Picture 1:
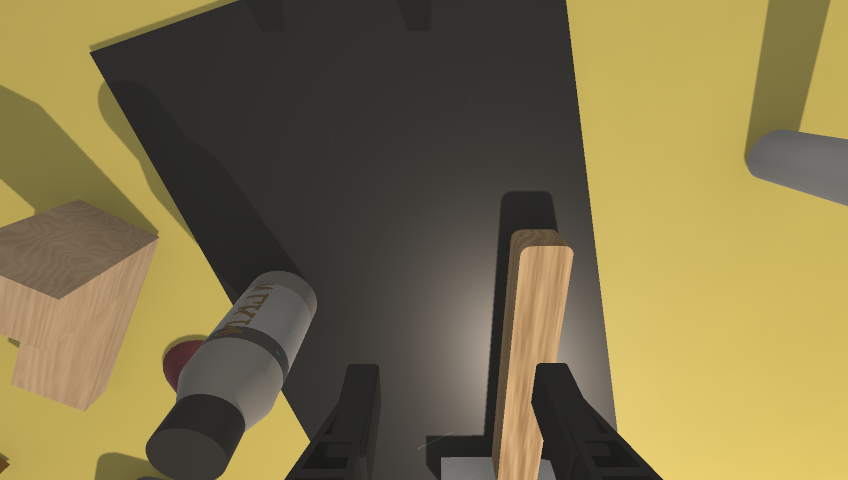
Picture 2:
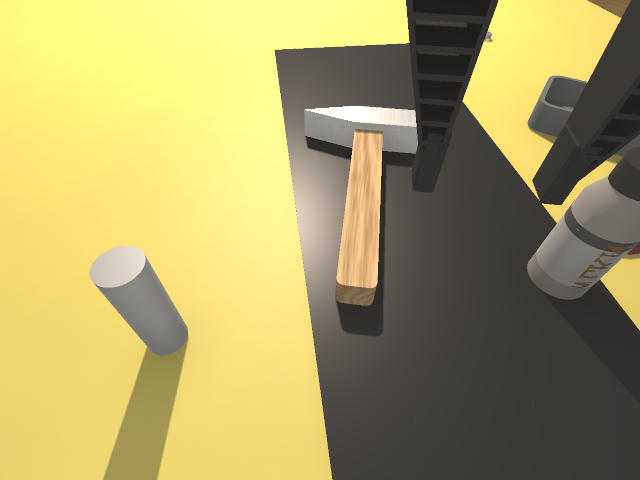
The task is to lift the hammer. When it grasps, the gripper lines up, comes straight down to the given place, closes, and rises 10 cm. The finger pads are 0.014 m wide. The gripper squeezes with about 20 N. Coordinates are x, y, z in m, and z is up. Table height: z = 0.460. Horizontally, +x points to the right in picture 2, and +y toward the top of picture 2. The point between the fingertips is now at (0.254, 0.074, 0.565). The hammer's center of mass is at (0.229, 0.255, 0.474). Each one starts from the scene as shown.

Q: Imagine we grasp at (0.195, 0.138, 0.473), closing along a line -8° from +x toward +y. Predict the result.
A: A finger hits the hammer on the way in.

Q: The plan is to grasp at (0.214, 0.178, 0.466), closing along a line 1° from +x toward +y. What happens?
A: It swings in the fingers, since they grip too far from its center of mass.
